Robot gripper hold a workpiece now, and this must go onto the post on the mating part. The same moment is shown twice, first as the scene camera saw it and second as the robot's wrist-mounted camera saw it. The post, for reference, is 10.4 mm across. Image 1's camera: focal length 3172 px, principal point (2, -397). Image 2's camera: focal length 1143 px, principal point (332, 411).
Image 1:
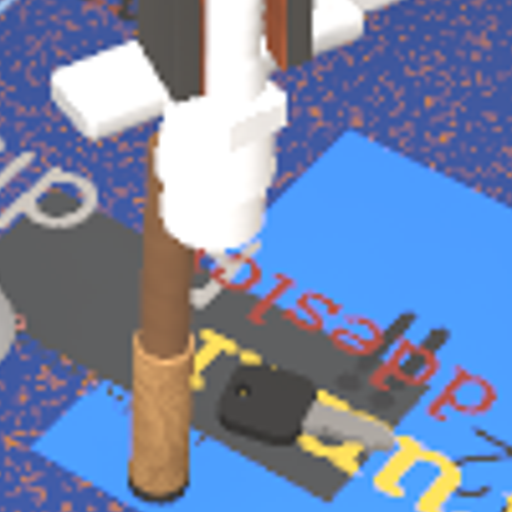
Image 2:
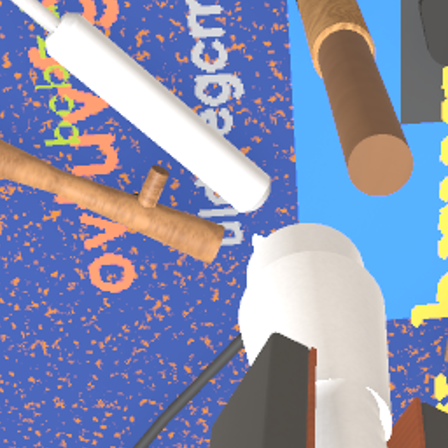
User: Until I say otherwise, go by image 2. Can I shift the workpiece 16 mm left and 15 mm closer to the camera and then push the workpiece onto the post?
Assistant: Not yet. That move goes the wrong way. Move the workpiece 16 mm right and 15 mm closer to the camera. Then guide it straight on.
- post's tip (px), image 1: (173, 145)
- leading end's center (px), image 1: (212, 215)
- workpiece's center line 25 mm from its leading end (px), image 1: (218, 117)
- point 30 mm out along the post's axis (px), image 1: (178, 29)
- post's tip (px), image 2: (380, 165)
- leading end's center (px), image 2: (305, 275)
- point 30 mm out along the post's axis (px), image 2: (409, 253)
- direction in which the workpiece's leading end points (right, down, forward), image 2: [-0.10, -0.57, 0.81]
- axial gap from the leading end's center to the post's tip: 1 mm
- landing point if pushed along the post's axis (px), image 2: (304, 272)
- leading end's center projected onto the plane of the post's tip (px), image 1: (212, 220)
